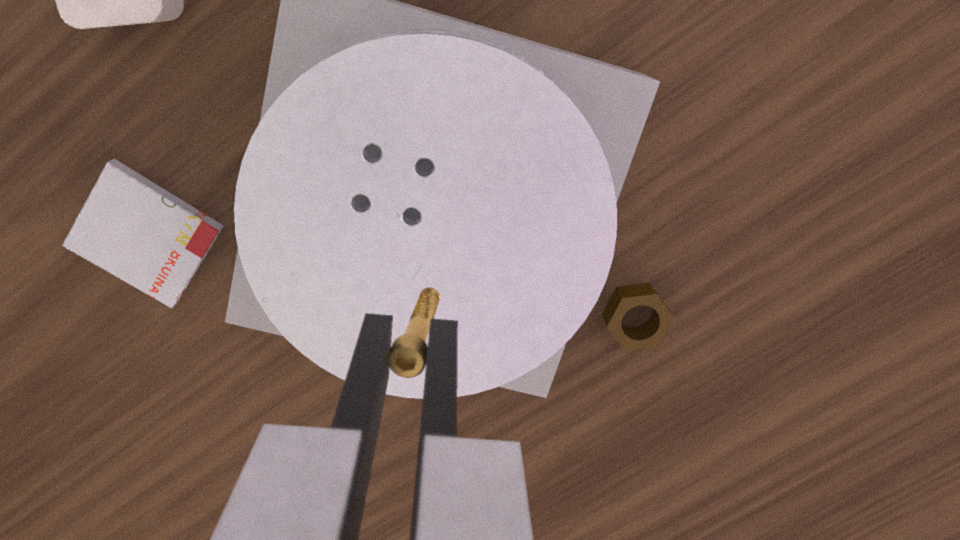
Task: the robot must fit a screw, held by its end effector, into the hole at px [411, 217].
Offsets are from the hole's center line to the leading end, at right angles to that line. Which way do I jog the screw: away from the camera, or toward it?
toward
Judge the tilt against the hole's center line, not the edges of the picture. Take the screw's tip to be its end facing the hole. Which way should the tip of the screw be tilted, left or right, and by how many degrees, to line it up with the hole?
Left, 6 degrees
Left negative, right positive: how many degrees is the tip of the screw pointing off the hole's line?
6°
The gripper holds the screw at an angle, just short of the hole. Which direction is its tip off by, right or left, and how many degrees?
Right, 6 degrees
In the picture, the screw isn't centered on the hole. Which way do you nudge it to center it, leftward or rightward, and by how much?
Leftward, 9.6 mm
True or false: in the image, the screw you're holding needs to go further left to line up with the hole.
True
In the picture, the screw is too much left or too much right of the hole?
Too much right
